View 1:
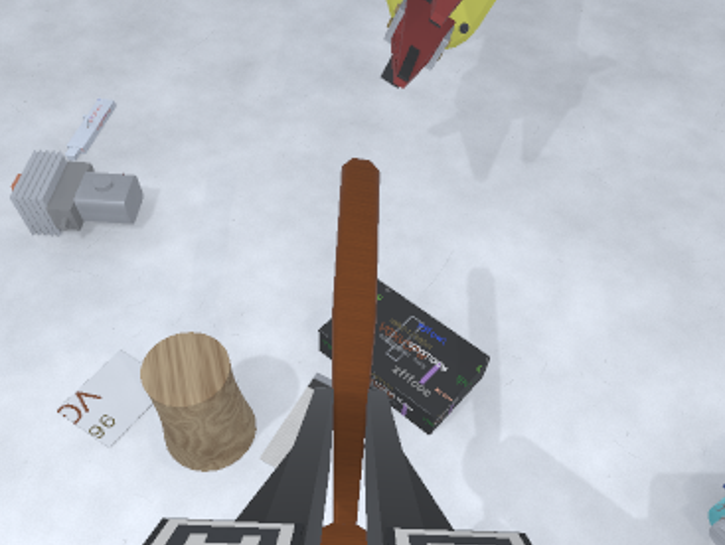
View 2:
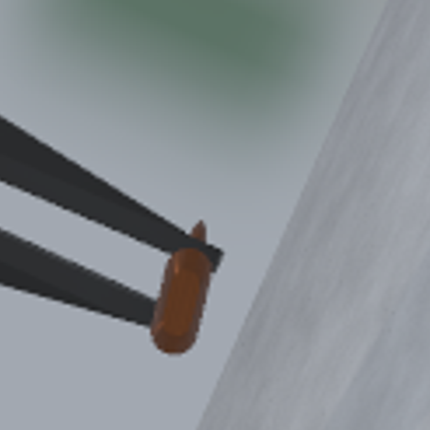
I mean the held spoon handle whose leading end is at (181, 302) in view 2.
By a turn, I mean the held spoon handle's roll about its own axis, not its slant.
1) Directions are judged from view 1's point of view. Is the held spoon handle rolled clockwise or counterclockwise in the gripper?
clockwise
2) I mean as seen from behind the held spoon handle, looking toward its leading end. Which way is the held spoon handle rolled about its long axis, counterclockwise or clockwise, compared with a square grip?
clockwise
